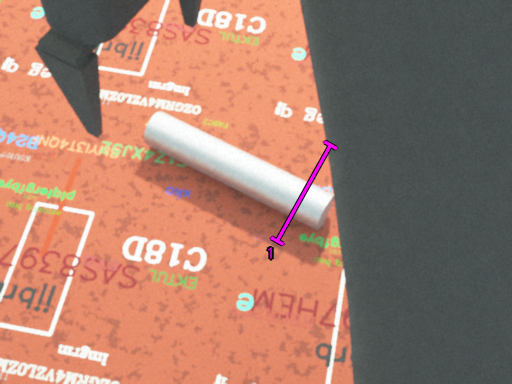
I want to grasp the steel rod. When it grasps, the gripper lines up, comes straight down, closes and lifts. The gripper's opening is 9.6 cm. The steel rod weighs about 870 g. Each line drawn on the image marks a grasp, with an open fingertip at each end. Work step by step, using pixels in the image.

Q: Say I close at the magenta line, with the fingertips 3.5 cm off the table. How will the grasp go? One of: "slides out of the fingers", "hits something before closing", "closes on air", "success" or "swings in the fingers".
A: Open fingertips: [277, 240] and [330, 145]
Way in: clear.
Between the pads: nothing. They close 0.5 cm short of it.
Answer: closes on air
